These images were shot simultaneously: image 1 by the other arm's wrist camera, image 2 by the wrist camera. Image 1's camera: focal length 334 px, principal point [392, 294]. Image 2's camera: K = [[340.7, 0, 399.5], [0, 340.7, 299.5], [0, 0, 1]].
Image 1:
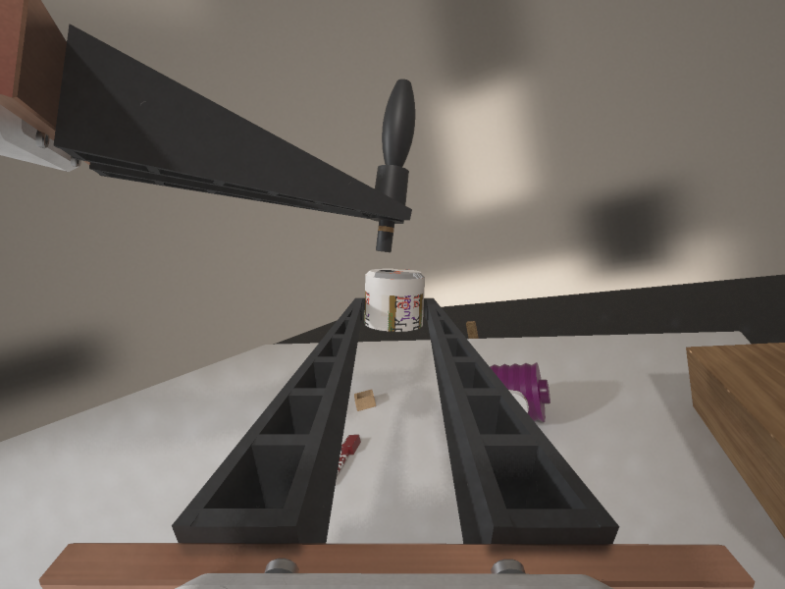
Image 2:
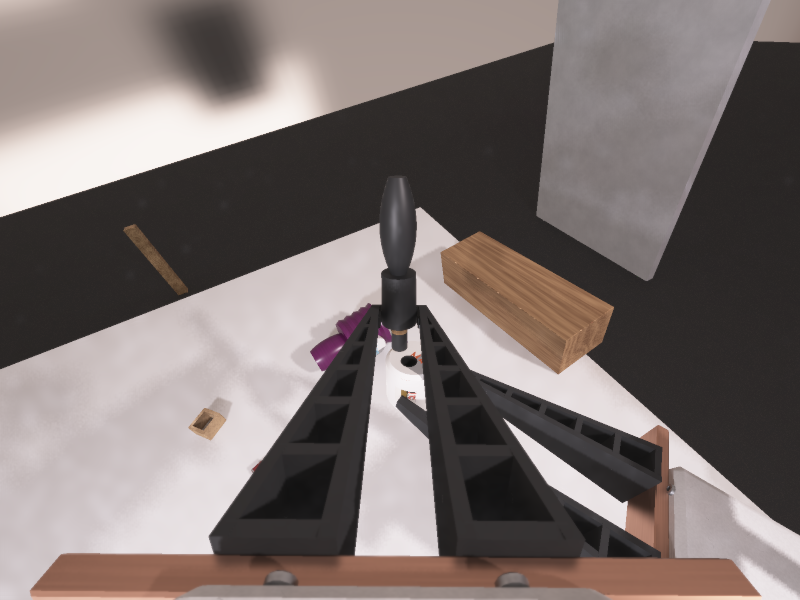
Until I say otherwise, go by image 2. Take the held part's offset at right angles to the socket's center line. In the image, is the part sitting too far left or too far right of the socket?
Left
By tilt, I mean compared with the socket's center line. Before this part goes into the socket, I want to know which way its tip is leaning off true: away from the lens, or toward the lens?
Toward the lens
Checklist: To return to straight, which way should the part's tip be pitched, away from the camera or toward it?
The tip should be pitched 7° away from the camera.
